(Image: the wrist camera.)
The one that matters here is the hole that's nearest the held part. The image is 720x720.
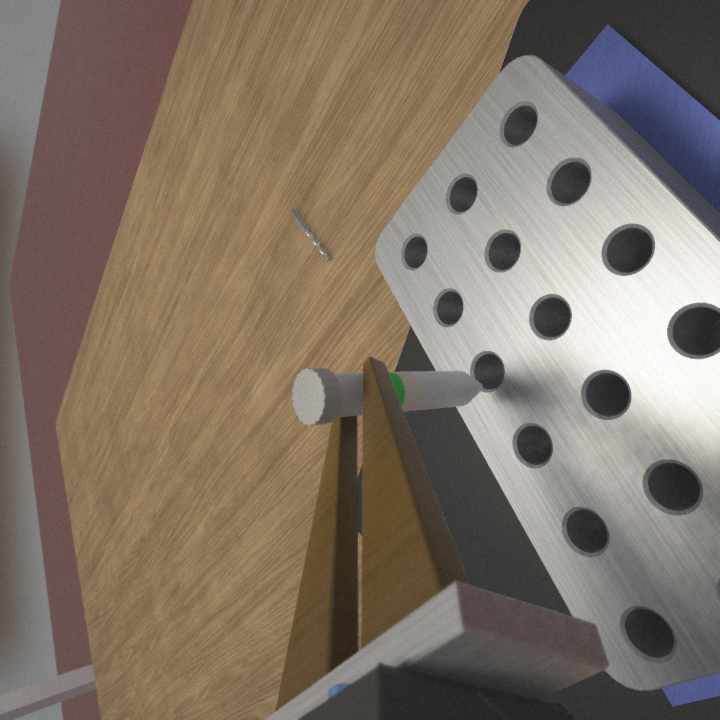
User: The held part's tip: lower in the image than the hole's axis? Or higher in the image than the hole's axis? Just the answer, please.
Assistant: Lower

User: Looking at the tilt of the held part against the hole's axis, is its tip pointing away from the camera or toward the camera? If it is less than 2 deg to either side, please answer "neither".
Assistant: neither

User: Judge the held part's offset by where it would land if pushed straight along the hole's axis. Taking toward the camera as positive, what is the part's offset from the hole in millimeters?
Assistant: 2.2 mm

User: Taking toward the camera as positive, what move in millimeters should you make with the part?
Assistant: -2.2 mm
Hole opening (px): (487,371)
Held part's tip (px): (479,387)
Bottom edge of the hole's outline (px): (487,389)
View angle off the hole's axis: 35.7 deg
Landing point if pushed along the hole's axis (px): (492,386)
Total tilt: 0.7 deg
